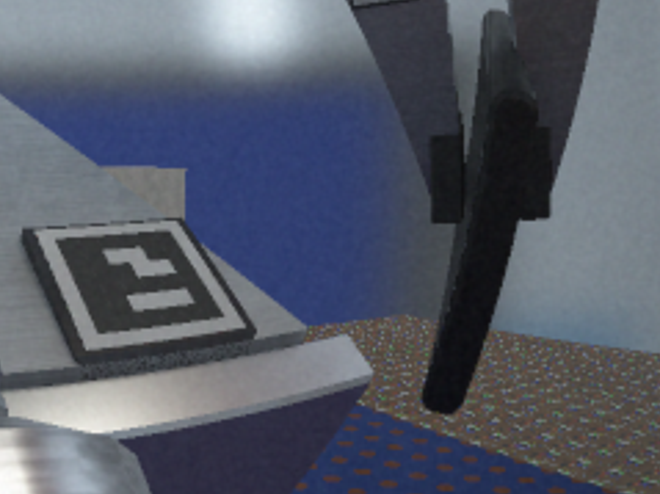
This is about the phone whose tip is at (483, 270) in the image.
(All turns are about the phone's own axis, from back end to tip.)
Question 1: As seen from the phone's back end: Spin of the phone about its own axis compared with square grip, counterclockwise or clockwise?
Counterclockwise
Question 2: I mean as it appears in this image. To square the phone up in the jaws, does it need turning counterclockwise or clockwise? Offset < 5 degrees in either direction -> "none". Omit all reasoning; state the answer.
Counterclockwise
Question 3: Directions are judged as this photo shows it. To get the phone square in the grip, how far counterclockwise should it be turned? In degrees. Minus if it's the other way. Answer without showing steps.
+12
